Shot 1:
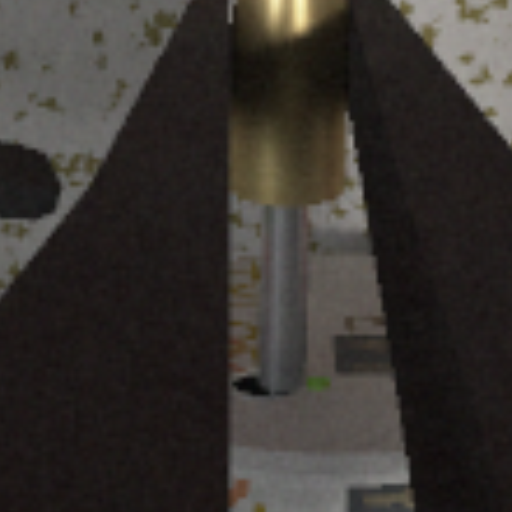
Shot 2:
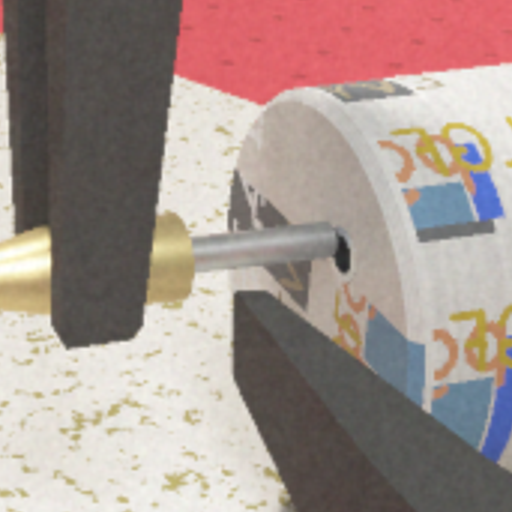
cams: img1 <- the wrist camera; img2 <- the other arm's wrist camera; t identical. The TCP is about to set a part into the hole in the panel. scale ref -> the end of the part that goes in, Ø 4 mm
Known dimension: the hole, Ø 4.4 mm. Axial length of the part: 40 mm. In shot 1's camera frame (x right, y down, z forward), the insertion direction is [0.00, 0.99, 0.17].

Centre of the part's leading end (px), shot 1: (281, 388)
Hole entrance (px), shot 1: (258, 385)
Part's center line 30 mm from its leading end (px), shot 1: (290, 44)
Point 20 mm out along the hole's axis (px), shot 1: (259, 161)
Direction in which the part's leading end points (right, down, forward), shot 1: [-0.02, 0.98, 0.18]
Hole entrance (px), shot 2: (341, 254)
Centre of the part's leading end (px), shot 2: (333, 238)
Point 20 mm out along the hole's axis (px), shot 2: (169, 278)
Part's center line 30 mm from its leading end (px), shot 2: (70, 268)
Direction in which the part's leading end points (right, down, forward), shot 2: [0.97, -0.10, 0.23]
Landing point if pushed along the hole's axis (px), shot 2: (334, 238)
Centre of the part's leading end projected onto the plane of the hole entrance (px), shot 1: (281, 389)
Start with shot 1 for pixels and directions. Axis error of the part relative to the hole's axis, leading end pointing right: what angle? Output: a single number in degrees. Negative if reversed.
-1
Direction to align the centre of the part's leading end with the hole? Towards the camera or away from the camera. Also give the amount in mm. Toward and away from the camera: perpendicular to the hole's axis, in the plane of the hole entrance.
Away, 0.9 mm
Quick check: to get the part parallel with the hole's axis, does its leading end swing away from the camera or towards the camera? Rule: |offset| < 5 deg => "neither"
neither
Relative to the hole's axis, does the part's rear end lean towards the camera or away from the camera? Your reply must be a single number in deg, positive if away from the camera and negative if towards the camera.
-1
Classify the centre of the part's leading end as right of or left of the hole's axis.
Right
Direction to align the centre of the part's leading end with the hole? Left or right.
Left
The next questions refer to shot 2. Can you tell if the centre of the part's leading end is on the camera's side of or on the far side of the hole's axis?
Far side
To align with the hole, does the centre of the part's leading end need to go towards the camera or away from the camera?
Towards
